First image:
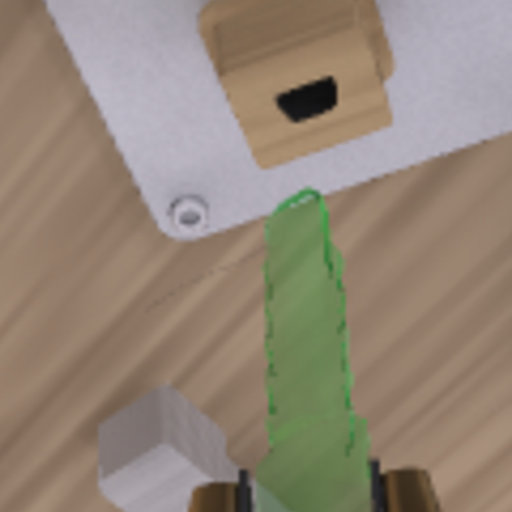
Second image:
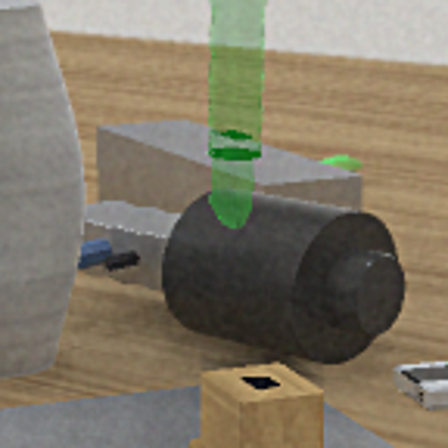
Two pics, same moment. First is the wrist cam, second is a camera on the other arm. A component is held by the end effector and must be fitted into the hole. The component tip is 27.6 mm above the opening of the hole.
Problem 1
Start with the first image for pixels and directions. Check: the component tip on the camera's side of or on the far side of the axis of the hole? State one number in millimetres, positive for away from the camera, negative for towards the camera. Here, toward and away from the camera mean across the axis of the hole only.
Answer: -5.9

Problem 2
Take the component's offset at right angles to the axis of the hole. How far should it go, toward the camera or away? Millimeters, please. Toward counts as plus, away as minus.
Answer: -5.9 mm

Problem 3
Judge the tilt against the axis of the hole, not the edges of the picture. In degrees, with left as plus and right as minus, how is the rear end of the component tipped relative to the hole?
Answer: +4°

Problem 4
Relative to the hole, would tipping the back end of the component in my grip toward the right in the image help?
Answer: Yes

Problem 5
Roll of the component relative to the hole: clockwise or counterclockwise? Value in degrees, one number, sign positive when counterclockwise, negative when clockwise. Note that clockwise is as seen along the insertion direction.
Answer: +16
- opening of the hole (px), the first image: (308, 101)
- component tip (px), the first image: (299, 200)
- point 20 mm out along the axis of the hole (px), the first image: (327, 196)
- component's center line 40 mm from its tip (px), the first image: (312, 456)
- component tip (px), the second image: (233, 225)
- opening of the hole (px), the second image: (261, 382)
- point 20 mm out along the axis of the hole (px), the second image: (263, 265)
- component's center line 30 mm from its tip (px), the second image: (237, 33)
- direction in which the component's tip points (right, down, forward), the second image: [-0.02, 0.90, 0.44]
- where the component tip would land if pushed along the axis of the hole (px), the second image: (231, 390)
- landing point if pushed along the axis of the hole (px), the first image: (275, 66)

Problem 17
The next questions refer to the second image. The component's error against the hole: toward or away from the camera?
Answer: Toward

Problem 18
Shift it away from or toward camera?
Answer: Away
